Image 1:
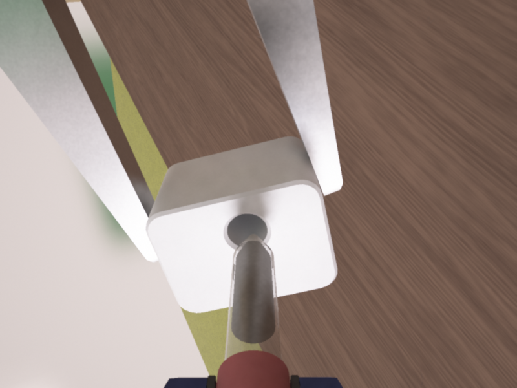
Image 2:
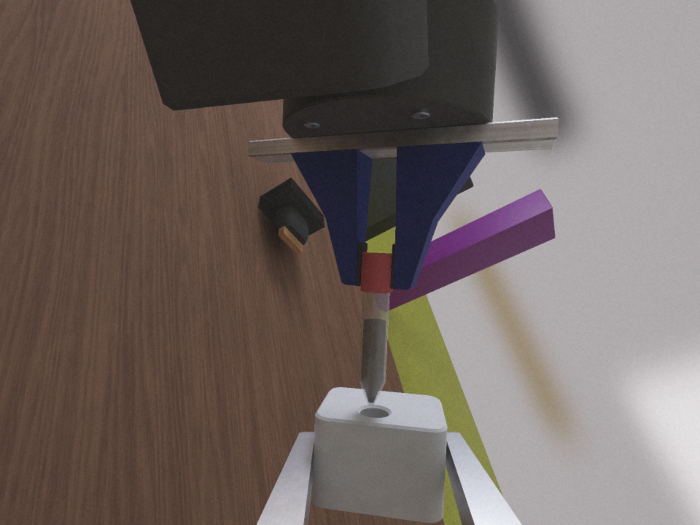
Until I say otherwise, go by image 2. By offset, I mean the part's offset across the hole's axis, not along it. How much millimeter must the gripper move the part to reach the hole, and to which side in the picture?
1 mm to the right

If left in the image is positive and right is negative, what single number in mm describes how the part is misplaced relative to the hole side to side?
+1 mm

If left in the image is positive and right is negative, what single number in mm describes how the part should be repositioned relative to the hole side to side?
-1 mm

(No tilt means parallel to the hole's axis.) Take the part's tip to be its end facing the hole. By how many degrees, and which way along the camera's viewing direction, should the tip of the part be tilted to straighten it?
2.5° toward the camera
